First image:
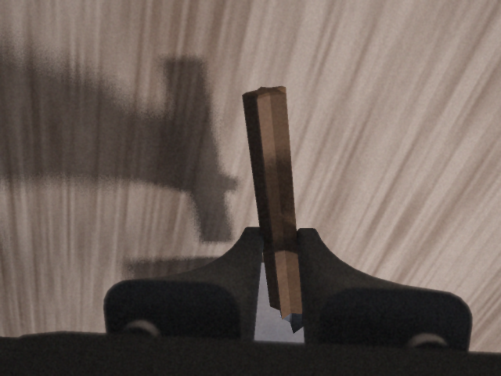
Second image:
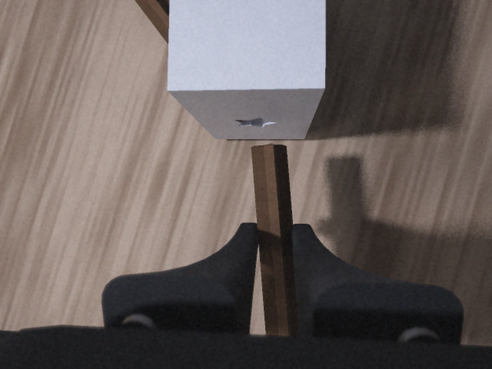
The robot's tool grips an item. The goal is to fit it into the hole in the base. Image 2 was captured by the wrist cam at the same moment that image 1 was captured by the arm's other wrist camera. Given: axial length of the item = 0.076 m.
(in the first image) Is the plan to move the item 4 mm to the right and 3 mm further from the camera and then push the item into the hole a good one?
No. Swing the item's back end 5° to the right, pivoting on its tip. Then make that move, and push it straight in.
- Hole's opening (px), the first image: (299, 317)
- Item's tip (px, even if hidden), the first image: (287, 307)
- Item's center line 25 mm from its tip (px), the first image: (282, 250)
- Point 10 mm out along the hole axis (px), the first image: (300, 297)
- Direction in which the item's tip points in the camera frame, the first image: [0.12, 0.88, 0.46]
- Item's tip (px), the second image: (267, 146)
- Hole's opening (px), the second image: (254, 123)
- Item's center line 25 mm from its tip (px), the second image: (273, 223)
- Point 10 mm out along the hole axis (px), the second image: (254, 152)
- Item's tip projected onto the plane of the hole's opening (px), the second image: (267, 120)
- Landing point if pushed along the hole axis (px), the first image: (287, 323)
